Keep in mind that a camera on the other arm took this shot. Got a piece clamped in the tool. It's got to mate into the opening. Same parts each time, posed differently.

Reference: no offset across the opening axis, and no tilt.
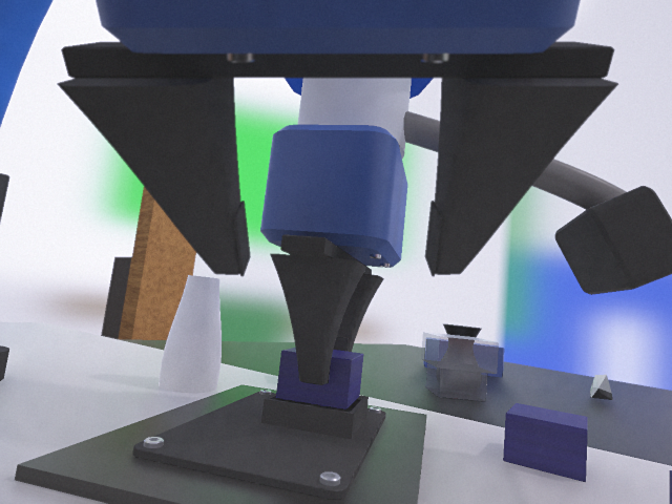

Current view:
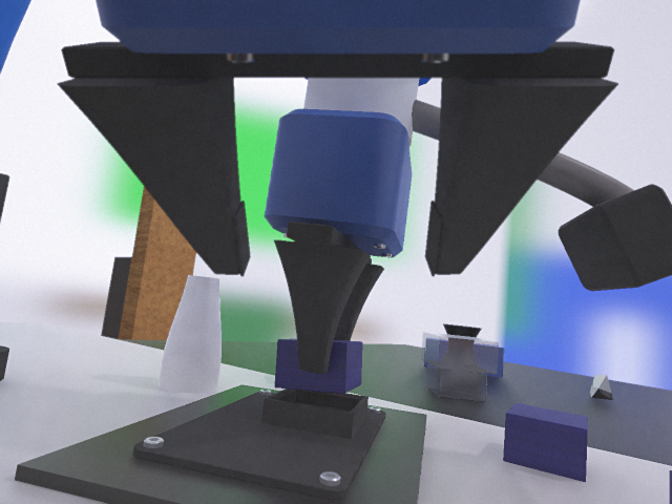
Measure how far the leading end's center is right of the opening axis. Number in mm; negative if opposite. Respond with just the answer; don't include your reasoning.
-0.5
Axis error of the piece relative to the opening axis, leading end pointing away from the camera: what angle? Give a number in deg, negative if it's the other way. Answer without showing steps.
-3
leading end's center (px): (320, 386)
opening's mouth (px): (320, 397)
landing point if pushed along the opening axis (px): (318, 398)

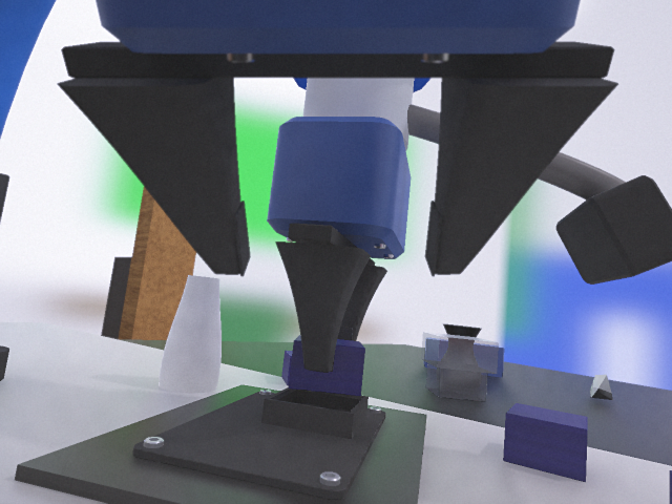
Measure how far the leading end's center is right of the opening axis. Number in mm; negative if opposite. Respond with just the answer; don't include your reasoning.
1.6
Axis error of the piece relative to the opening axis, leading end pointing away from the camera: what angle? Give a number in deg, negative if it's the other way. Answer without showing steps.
0
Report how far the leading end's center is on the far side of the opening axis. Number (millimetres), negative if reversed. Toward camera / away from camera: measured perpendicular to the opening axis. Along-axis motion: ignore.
2.3
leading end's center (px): (324, 385)
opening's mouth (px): (320, 397)
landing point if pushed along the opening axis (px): (323, 396)

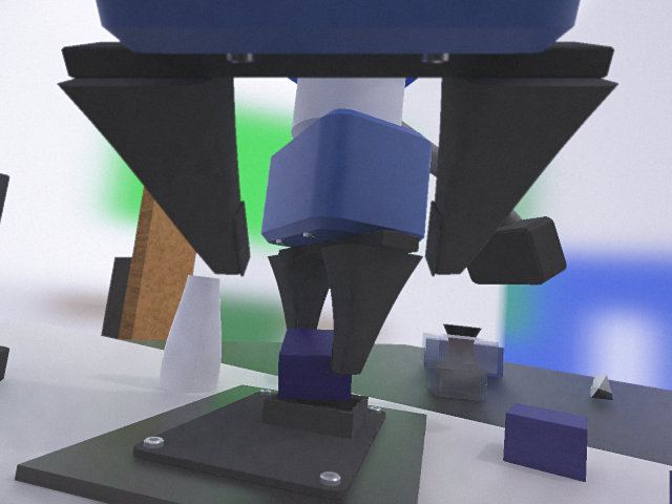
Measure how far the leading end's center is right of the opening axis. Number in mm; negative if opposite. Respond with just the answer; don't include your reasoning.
-2.6
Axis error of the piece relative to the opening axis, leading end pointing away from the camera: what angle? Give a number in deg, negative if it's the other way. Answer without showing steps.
17
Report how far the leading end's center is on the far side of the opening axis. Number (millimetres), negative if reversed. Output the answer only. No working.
3.5
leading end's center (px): (316, 382)
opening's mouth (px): (320, 397)
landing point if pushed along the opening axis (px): (314, 395)

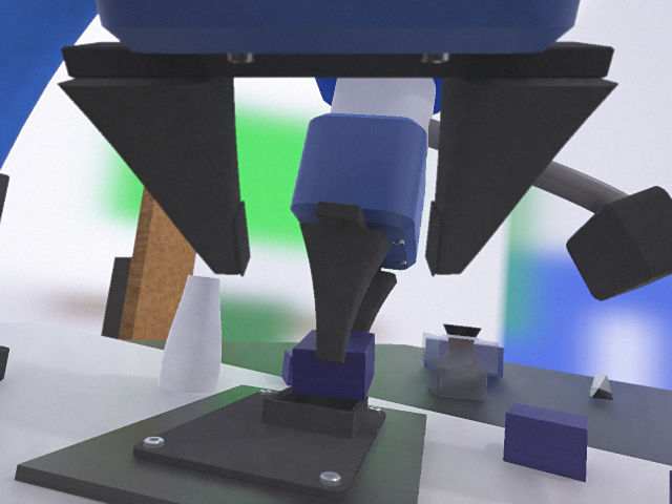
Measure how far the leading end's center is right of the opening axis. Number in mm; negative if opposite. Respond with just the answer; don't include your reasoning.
6.6
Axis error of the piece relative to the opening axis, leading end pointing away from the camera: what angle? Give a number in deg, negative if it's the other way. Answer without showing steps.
12
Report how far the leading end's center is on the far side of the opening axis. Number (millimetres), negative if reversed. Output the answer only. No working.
-0.4
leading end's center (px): (336, 383)
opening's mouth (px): (320, 397)
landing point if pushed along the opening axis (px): (334, 399)

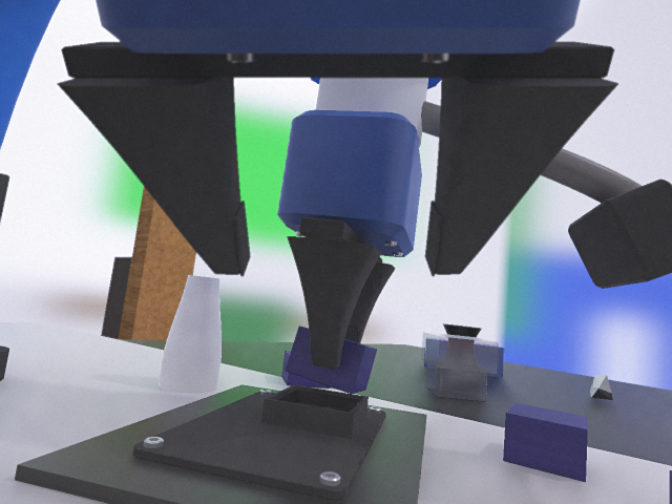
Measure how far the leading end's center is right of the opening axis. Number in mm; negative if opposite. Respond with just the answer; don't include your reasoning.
2.5
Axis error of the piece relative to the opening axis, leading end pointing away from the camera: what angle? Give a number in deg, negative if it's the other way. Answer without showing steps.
-3
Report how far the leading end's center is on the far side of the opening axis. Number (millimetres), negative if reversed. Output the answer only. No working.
0.2
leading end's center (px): (327, 381)
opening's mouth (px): (320, 397)
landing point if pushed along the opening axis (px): (325, 398)

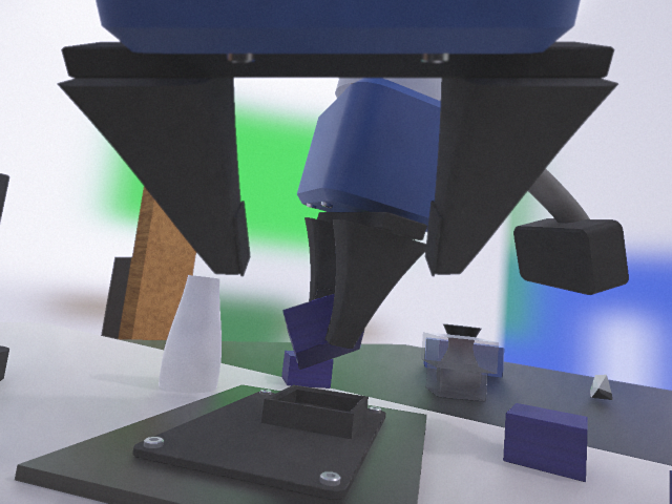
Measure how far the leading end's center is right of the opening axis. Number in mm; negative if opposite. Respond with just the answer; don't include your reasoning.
2.5
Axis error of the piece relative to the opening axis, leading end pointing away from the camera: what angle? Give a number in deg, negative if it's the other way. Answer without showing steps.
-22
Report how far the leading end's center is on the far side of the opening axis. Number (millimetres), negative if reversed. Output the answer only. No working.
-2.2
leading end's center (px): (330, 351)
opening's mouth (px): (320, 397)
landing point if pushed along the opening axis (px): (325, 399)

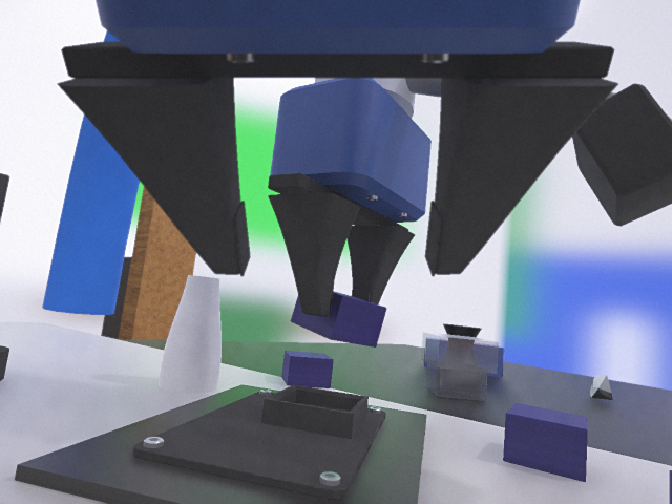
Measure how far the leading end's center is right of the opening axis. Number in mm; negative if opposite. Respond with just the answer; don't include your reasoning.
2.8
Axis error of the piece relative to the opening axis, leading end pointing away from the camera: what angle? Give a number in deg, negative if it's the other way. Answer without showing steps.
3
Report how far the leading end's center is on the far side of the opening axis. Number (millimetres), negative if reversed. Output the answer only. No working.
13.1
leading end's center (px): (332, 334)
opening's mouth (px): (320, 397)
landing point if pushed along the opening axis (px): (326, 392)
